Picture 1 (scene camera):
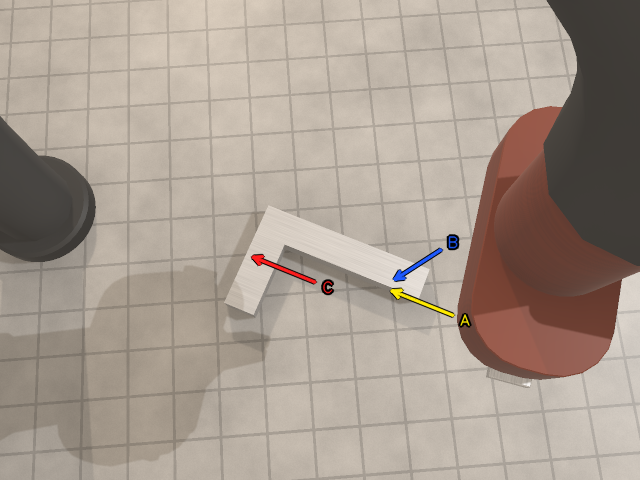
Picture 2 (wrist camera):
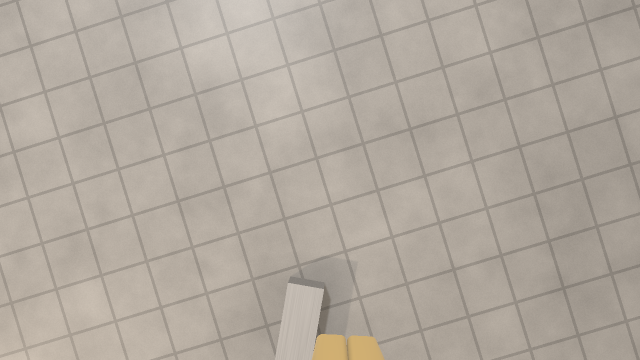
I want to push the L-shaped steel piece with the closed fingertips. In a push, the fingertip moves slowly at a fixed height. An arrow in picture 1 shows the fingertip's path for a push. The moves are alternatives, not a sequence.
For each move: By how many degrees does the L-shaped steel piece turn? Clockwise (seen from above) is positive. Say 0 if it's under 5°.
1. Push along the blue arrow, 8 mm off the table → 15
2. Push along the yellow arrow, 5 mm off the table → 0
